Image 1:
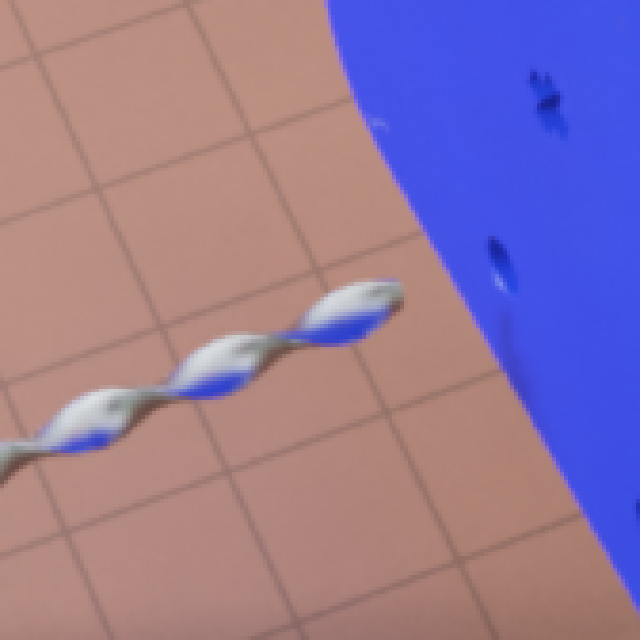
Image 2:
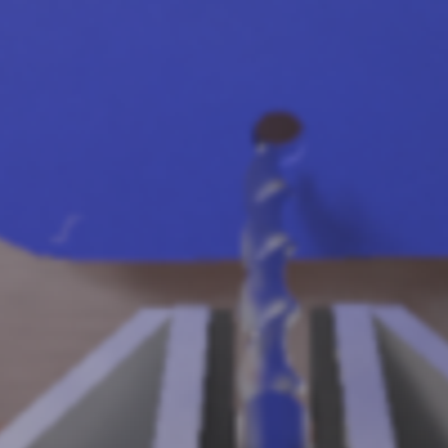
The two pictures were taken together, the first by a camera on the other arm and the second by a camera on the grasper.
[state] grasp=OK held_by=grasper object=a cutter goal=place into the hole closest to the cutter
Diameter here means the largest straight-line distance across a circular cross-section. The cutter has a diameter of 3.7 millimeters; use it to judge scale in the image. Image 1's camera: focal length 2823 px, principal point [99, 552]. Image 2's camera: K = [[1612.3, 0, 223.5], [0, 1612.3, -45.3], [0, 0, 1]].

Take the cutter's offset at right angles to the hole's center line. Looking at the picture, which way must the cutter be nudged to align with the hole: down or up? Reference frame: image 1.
Down
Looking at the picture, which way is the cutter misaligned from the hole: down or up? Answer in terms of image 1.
Up
